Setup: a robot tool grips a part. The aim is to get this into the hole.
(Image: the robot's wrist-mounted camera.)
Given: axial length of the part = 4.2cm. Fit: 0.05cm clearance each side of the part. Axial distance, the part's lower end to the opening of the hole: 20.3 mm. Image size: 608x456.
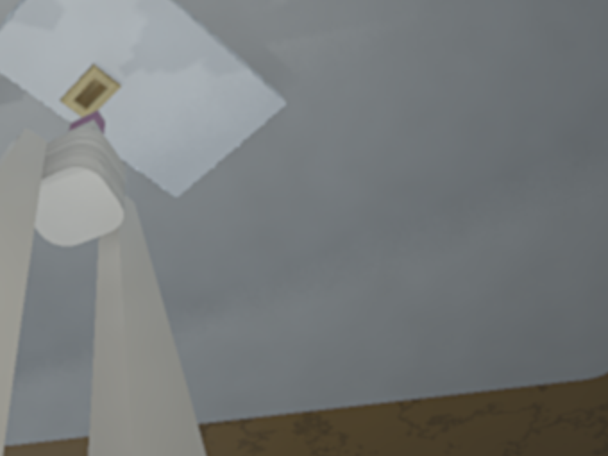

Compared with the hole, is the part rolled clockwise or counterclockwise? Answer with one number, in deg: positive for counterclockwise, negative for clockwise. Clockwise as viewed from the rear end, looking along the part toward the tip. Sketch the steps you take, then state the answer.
Across its tip, its midline runs from (75, 127) to (101, 115)
Matched to the hole, that would run from (78, 130) to (98, 112)
So it's rolled about 18° clockwise
Answer: -18

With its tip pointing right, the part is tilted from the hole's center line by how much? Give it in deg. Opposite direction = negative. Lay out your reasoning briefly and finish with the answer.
Tip at (88, 121)
30 mm back along its center line: (76, 179)
If it were straight, that would be at (90, 178)
The difference has a component of 13.4 px left
At about 3.68 px/mm, that's 13.4 / 3.68 = 3.6 mm
Its rear end leans asin(3.6 / 30) = 7° that way, so its tip points right
Answer: 7

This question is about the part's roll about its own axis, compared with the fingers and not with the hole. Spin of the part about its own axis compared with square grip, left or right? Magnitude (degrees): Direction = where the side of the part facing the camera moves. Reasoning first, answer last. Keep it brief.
Across its tip, its midline runs from (75, 127) to (101, 115)
Square in the fingers, that would run from (78, 130) to (98, 112)
So it's rolled about 18° right
Answer: Right, 18 degrees

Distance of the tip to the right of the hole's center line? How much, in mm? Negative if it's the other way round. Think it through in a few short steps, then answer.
Tip at (88, 121), hole at (90, 94)
Gap along the axis ≈ 20.3 mm
Pushed straight in, it lands at (87, 92)
Its miss has a component of 2.8 px left
Scale that way ≈ 2.75 px/mm
Offset = 2.8 / 2.75 = 1.0 mm
Answer: -1.0

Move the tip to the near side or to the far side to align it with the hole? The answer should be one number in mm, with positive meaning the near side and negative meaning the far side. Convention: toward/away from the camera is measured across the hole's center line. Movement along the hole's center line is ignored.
-0.9
